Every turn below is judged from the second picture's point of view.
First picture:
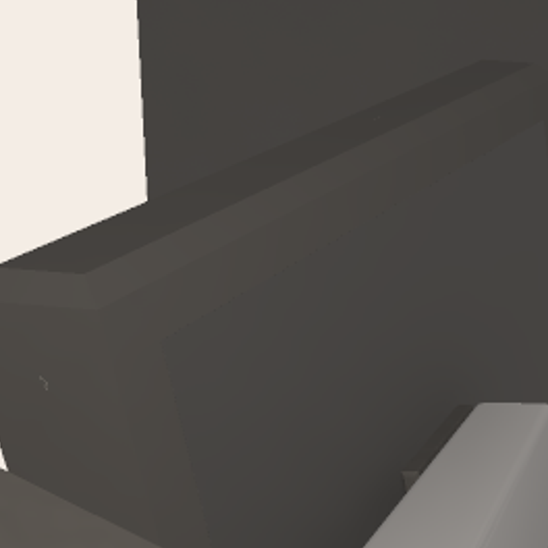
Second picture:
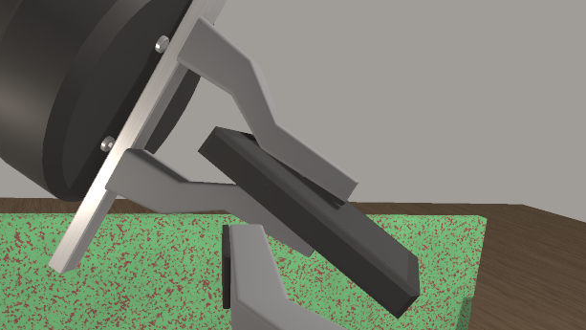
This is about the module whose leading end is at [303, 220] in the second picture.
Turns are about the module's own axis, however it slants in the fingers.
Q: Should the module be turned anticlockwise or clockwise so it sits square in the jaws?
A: anticlockwise
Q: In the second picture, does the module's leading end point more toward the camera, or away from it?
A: toward
